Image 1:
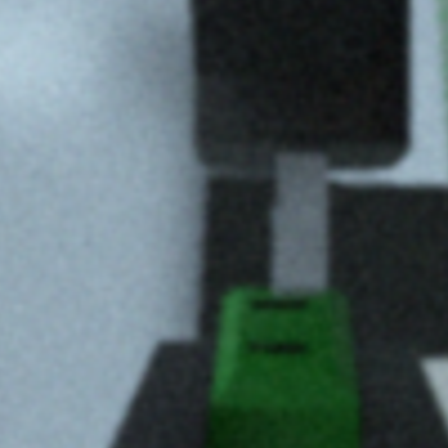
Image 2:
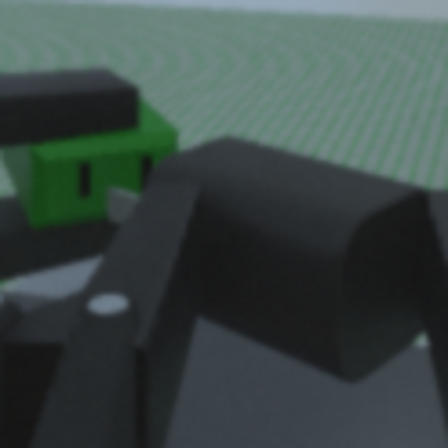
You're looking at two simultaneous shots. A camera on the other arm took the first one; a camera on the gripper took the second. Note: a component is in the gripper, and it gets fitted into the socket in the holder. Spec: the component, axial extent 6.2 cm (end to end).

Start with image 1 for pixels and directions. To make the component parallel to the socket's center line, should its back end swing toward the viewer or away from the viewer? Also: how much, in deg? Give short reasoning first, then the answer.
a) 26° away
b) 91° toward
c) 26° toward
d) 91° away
If it were straight, the component would be seen about 66° from end-on
It's seen about 92° from end-on
Its back end leans 92 - 66 = 26° away from the viewer, so its tip points toward the viewer
So: c
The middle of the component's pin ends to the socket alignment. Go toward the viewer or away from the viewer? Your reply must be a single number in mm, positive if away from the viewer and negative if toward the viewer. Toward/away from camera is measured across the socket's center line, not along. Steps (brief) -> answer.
Image 1: tip at (300, 293), socket at (277, 325)
Image 2: tip at (134, 193), socket at (115, 176)
Let g be the gap along the axis, d the offset away from image 1's camera, and s the offset to the right in image 1
s ≈ 3.0 mm
In image 1 it looks 4.1 mm out along the axis: 0.9 g + 0.44 d = 4.1
In image 2 it looks 0.7 mm across the axis (right is positive): 0.83 d - 0.56 s = 0.7
Solving: g = 3.2 mm, d = 2.9 mm
So: -2.9
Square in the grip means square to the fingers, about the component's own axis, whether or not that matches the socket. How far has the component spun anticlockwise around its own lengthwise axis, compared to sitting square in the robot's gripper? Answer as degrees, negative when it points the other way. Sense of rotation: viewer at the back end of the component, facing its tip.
1
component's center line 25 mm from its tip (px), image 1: (301, 105)
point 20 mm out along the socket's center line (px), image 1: (278, 178)
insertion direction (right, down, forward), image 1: [0.00, 0.96, 0.29]
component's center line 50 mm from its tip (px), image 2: (331, 262)
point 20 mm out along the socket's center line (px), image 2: (142, 209)
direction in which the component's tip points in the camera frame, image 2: [-0.76, -0.12, 0.64]
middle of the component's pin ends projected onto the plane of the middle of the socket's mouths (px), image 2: (130, 188)
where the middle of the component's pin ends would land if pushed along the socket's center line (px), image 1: (300, 315)
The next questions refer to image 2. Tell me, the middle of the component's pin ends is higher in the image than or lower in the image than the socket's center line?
lower
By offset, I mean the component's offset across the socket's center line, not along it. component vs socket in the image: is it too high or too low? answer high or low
low
